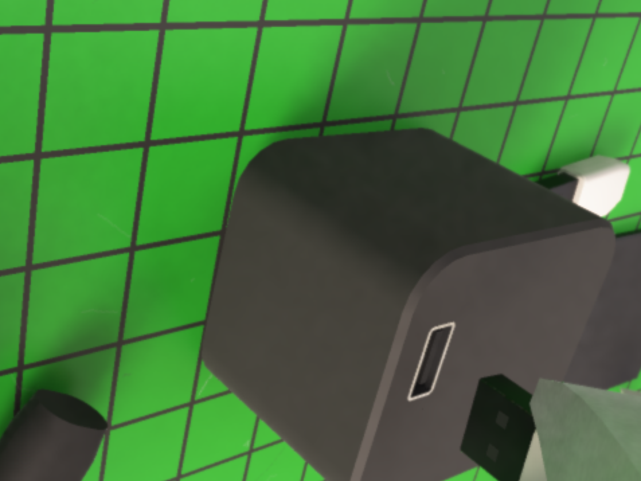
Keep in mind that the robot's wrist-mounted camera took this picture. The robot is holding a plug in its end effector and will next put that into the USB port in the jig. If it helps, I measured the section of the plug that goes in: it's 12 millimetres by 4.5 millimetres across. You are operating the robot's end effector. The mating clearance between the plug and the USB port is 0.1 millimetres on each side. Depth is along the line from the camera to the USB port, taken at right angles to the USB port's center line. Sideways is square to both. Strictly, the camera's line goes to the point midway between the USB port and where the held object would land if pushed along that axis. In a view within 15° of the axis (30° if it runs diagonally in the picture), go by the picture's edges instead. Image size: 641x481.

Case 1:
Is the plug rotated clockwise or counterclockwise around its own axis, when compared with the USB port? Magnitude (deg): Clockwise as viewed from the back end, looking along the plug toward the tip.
0°

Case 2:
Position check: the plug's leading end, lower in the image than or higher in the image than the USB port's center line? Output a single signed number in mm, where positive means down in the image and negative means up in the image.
+1.6

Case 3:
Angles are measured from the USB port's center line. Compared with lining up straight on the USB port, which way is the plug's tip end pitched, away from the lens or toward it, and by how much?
Away from the lens, 8°

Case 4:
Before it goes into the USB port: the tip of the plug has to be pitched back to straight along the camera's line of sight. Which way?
Toward the lens

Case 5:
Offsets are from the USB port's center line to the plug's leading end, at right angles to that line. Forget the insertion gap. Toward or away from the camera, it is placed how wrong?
Too much toward the camera
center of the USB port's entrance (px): (431, 361)
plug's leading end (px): (479, 411)
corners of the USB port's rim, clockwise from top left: (431, 330), (452, 324), (430, 391), (409, 398)
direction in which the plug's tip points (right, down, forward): [-0.51, -0.39, 0.77]
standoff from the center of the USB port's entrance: 12.2 mm
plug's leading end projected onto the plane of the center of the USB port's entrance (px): (417, 365)
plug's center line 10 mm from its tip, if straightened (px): (536, 453)
